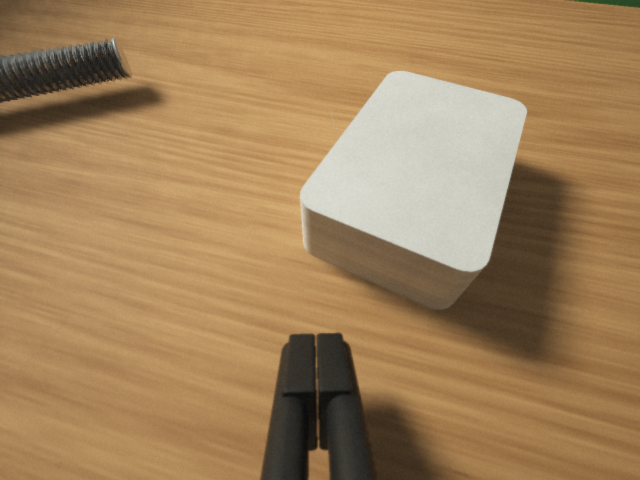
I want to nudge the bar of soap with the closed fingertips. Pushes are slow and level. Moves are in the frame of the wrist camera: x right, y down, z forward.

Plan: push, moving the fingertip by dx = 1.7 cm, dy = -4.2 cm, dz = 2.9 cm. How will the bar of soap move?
It slides, and turns clockwise by about 5° (seen from above).

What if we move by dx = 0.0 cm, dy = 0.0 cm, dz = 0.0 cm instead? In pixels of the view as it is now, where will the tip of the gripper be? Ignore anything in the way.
[315, 357]

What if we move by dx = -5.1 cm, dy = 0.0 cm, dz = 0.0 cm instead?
[130, 357]

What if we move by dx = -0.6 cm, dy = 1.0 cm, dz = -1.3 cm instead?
[289, 423]
